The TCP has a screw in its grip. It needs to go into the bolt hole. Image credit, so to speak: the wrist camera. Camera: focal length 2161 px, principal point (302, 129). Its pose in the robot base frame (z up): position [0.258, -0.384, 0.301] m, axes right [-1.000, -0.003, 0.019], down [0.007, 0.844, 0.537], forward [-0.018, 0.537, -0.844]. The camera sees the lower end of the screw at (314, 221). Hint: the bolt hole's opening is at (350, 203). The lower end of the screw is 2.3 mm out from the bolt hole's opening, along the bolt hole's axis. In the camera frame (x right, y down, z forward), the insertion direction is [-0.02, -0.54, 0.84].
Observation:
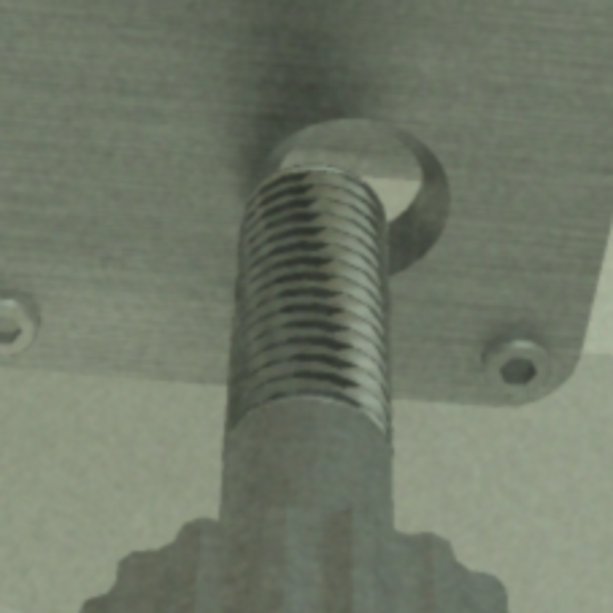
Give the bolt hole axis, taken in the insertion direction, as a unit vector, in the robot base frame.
[0.00, 0.00, -1.00]
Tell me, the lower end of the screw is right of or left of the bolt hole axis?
Left
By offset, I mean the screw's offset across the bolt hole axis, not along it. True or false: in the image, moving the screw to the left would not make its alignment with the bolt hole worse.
False
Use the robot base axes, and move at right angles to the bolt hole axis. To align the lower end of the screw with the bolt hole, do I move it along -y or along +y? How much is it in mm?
0 mm
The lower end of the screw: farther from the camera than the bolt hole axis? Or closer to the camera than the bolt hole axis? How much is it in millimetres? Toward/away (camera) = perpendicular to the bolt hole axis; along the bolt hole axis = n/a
0 mm
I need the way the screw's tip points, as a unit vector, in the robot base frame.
[-0.04, 0.00, -1.00]
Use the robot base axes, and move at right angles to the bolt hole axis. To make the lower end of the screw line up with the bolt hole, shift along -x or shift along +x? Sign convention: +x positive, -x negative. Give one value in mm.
-3
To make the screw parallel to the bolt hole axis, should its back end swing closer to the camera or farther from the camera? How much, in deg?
0.3 deg farther
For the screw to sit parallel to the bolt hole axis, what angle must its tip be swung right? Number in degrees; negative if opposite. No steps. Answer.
-2.2
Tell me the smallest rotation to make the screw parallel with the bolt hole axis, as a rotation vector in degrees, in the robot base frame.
[0, -2, 0]
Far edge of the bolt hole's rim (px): (353, 264)
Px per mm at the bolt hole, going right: 12.4
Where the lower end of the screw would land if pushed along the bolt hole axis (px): (313, 205)
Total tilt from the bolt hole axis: 2.2 deg
